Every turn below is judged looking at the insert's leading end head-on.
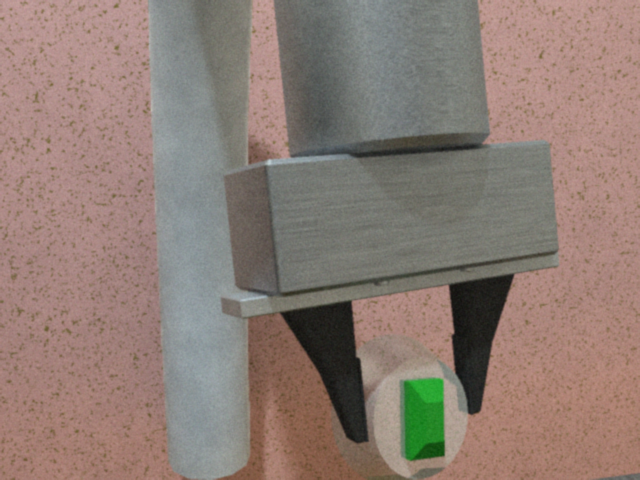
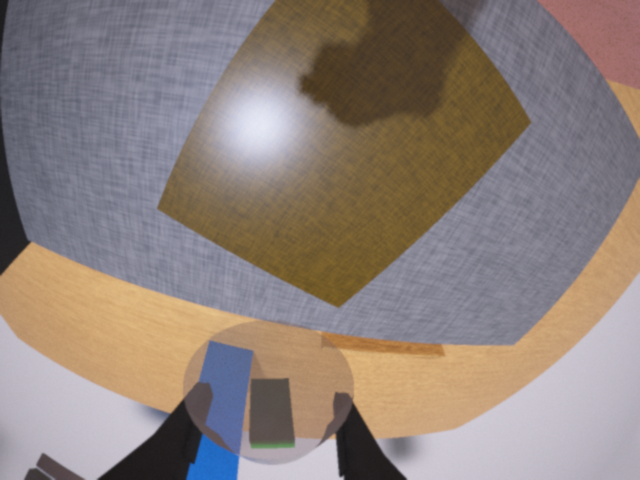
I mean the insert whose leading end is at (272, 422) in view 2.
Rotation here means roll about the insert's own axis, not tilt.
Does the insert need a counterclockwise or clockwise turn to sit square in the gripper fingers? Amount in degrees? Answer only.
counterclockwise, 7°
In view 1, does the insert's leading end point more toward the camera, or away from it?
toward
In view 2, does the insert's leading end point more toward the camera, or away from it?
away
